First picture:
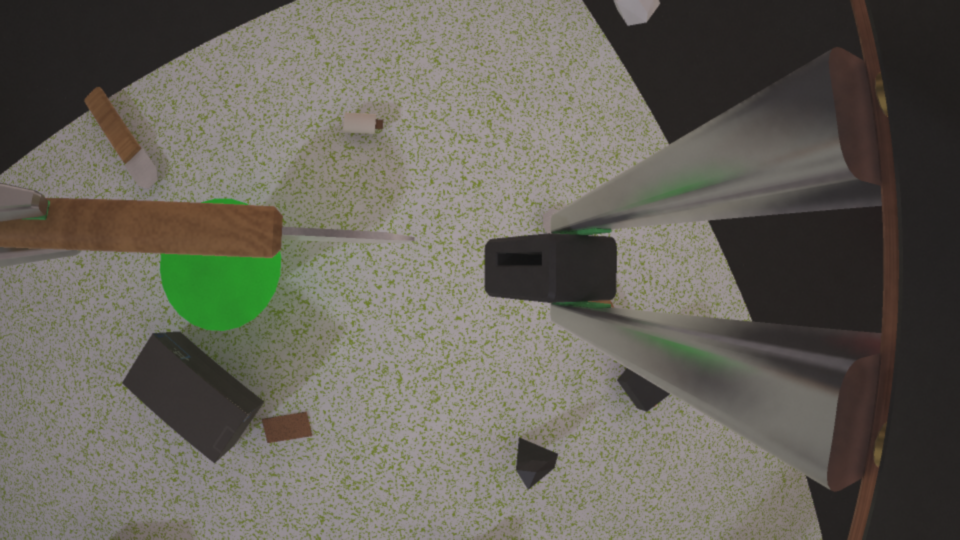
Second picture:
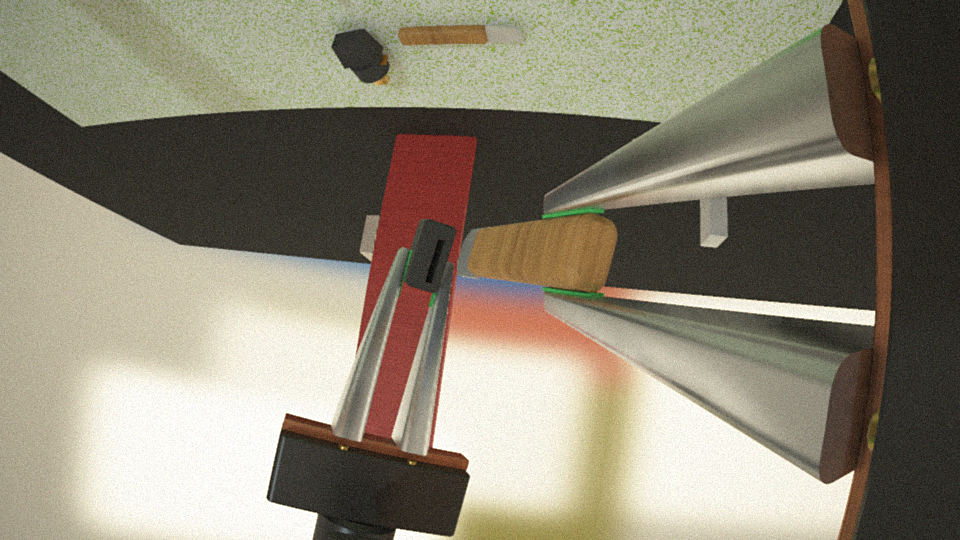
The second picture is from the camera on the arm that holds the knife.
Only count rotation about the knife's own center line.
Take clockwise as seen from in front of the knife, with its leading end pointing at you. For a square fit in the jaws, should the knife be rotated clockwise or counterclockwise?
clockwise
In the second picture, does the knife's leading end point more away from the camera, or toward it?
away
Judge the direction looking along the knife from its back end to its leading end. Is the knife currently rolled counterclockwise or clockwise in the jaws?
clockwise
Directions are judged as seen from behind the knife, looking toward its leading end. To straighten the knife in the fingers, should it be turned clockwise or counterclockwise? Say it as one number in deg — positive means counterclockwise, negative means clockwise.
17
